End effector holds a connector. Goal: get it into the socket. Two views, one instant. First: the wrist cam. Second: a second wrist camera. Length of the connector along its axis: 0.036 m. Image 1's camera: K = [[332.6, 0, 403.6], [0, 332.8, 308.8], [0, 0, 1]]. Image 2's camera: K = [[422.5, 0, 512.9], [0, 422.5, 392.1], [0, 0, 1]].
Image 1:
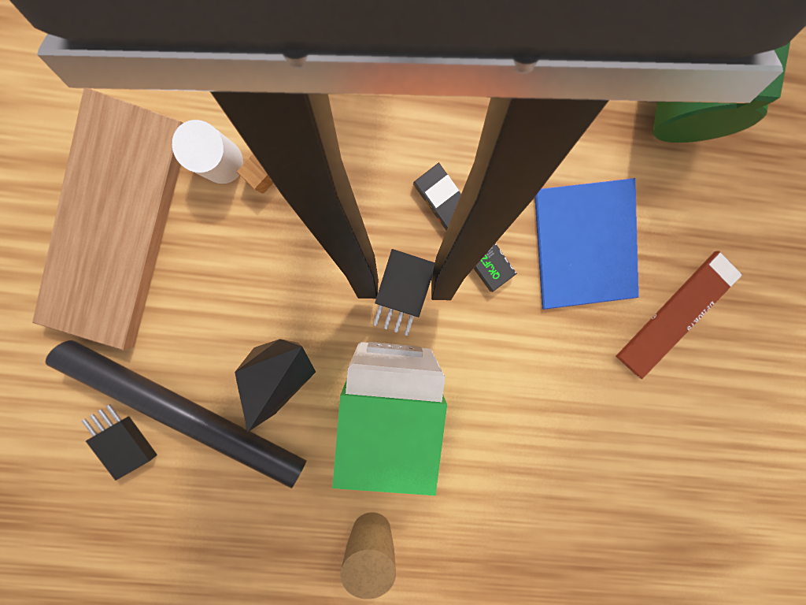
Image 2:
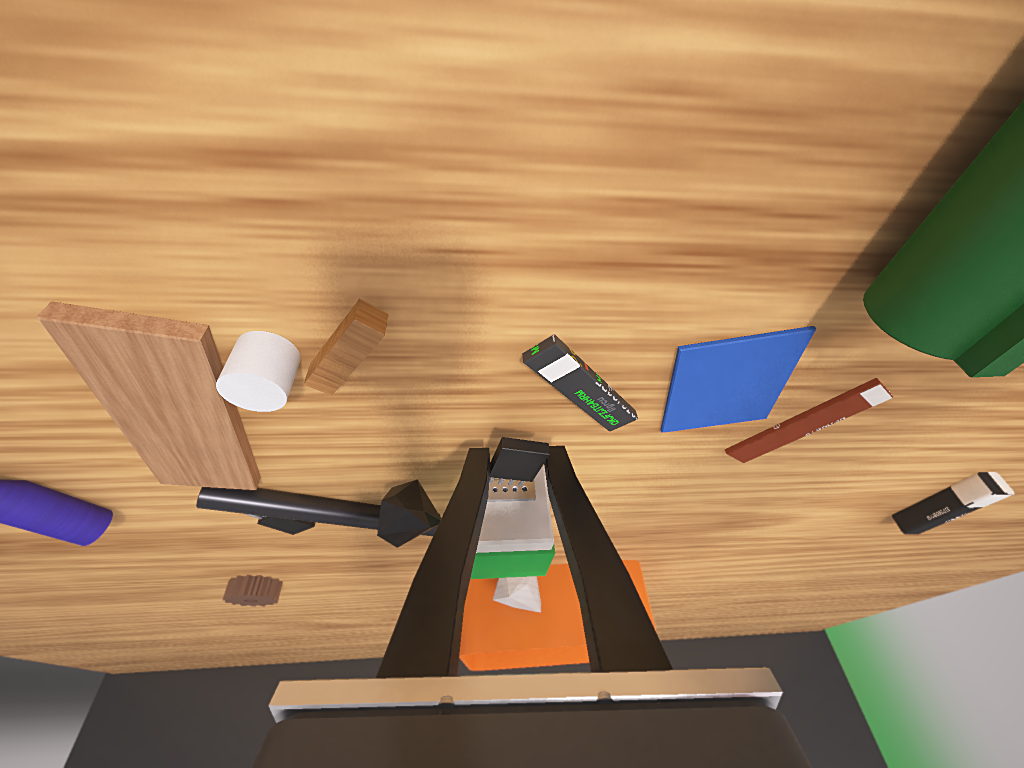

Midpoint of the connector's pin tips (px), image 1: [390, 330]
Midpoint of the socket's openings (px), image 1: [395, 346]
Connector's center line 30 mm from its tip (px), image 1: [410, 268]
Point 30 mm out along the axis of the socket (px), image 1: [401, 283]
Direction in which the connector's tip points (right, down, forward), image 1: [-0.31, 0.95, 0.10]
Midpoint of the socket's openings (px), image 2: [510, 489]
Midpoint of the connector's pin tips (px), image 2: [505, 483]
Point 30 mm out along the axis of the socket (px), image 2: [514, 460]
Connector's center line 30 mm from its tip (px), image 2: [522, 452]
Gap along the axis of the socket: 8 mm
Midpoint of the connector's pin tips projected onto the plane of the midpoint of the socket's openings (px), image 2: [504, 490]
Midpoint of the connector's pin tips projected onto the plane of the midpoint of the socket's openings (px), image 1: [388, 346]

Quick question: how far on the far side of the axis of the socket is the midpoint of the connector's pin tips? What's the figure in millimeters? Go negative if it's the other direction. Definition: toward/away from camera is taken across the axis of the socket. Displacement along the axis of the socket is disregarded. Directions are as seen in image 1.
-1

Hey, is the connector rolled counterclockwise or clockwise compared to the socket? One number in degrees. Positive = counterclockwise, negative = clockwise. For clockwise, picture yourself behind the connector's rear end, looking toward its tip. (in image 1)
-2

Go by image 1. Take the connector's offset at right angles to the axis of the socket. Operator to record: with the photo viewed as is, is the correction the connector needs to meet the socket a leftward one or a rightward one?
Rightward

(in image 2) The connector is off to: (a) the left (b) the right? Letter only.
a

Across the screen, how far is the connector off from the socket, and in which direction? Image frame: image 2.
3 mm to the left
